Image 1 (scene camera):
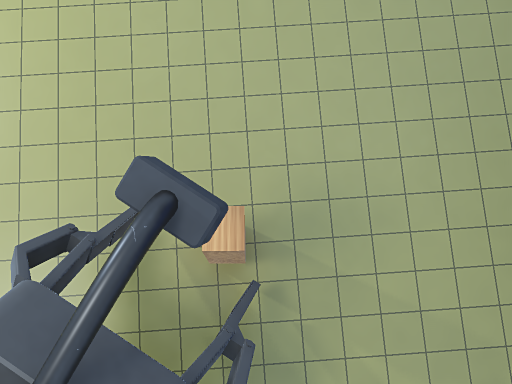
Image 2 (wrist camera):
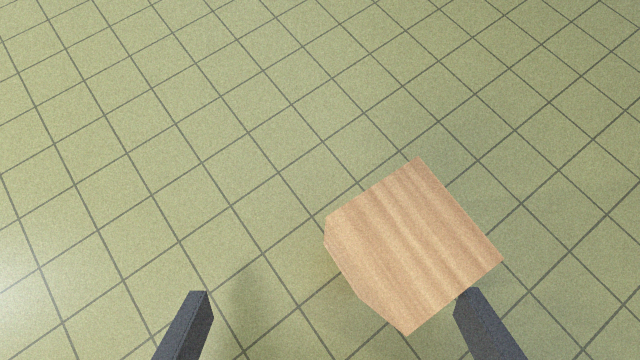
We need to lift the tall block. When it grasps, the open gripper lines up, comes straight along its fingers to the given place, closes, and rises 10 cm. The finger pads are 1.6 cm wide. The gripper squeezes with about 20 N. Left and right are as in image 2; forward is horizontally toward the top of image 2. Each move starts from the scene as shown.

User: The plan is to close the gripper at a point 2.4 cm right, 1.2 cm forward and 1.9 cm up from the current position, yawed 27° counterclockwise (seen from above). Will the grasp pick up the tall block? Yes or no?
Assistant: Yes

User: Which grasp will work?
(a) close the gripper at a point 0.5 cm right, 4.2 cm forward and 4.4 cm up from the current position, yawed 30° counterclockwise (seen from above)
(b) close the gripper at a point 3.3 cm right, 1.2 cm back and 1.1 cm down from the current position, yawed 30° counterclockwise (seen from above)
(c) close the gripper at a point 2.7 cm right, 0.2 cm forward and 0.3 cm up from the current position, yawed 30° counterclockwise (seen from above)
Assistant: (a)

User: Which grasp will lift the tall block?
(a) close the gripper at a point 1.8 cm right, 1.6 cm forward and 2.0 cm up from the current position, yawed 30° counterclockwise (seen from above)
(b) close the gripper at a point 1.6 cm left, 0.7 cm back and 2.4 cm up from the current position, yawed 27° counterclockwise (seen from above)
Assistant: (a)

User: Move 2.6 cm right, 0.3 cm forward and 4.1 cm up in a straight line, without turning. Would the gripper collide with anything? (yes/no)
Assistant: no

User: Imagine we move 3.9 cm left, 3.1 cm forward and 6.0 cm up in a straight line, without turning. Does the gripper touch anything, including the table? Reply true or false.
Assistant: true

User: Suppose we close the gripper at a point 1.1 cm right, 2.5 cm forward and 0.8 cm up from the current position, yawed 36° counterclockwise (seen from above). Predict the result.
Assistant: It's held firmly, and lifts cleanly.

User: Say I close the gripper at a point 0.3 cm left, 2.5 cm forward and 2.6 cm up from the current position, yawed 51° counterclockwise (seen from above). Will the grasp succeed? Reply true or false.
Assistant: true

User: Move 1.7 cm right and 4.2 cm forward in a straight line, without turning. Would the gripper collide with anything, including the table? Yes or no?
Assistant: No

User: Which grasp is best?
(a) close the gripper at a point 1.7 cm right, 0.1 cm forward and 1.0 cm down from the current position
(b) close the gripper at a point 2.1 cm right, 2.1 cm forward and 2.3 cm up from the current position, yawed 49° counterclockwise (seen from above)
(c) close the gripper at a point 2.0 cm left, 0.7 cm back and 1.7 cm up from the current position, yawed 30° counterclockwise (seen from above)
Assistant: (b)
